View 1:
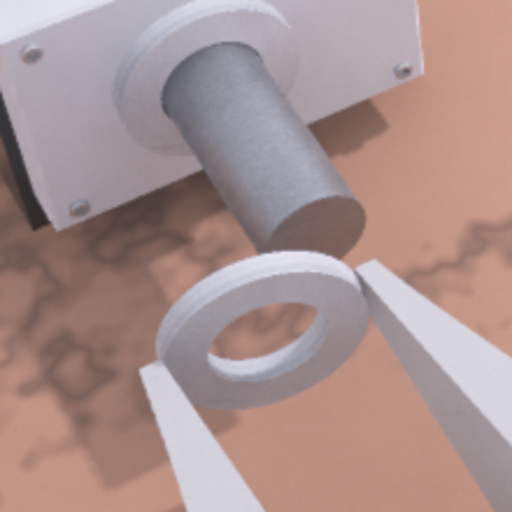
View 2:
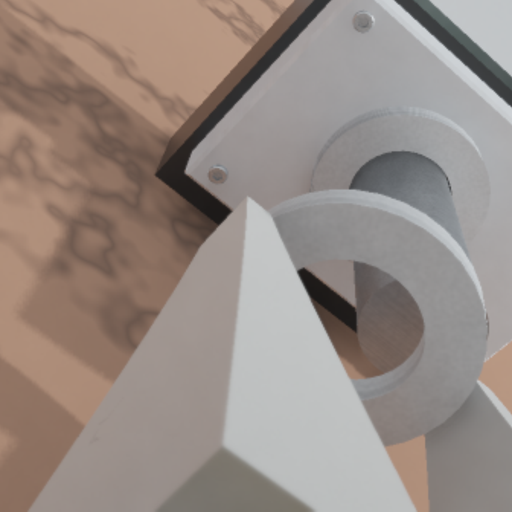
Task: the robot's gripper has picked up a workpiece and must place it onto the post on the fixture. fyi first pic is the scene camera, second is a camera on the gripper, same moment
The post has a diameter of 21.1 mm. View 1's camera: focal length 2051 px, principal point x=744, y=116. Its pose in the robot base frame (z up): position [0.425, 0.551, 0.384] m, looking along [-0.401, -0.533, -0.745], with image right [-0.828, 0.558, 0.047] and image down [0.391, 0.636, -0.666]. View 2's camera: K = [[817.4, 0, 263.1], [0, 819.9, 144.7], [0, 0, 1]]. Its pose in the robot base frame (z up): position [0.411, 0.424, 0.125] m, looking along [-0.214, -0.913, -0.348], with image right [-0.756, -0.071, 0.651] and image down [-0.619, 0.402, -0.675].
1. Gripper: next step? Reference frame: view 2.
Swing the workpiece's back end 6.1° right and 6.2° farther from the camera, pivoting on its leading end. Shift the workpiece 10.9 mm right and 13.3 mm farther from the camera. Then guide it straight on.
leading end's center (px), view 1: x=259, y=321
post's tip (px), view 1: x=315, y=237
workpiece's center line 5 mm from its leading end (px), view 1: x=267, y=341
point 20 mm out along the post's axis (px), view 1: x=364, y=310
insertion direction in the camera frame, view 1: [-0.56, -0.64, 0.53]
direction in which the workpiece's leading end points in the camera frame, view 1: [-0.43, -0.69, 0.58]
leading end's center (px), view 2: x=347, y=312
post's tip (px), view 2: x=422, y=330
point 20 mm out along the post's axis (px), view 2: x=438, y=417
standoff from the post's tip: 12.4 mm
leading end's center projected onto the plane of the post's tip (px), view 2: x=345, y=266
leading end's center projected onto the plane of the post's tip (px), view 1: x=231, y=275
